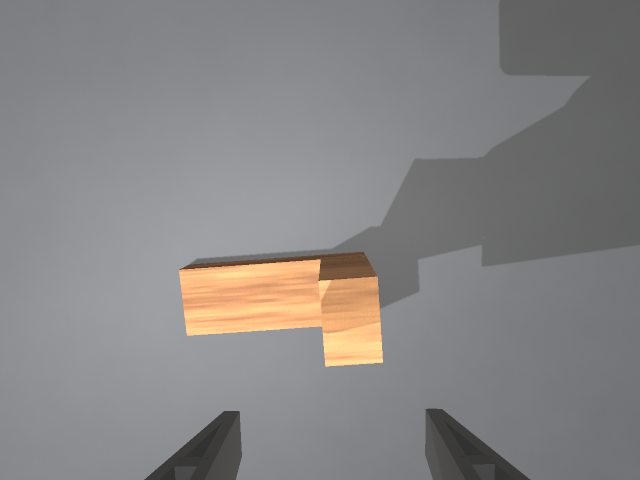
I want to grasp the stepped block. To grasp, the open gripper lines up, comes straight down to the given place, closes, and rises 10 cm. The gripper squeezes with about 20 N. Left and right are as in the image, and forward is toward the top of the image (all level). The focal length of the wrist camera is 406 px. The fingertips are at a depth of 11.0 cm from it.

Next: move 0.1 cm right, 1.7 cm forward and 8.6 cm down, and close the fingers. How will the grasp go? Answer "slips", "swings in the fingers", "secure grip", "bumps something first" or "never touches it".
secure grip

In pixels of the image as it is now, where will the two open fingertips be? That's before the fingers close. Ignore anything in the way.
(281, 293) and (386, 291)

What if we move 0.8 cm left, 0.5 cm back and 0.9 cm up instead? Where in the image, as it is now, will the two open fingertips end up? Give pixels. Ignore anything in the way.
(202, 472) and (401, 470)

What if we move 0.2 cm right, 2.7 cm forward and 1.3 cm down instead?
(255, 321) and (425, 318)

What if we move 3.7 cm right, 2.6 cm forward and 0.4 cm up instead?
(379, 348) and (579, 345)
